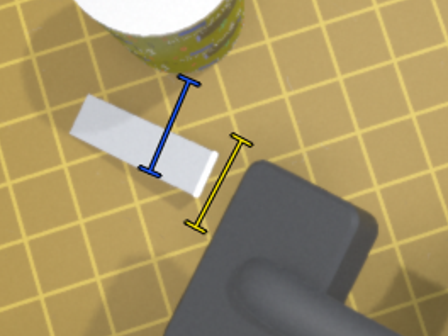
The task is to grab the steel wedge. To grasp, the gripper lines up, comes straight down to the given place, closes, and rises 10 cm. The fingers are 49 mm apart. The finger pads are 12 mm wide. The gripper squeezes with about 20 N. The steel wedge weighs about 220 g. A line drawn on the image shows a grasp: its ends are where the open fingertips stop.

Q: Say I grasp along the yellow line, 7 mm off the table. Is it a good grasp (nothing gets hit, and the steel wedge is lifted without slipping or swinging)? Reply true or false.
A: true
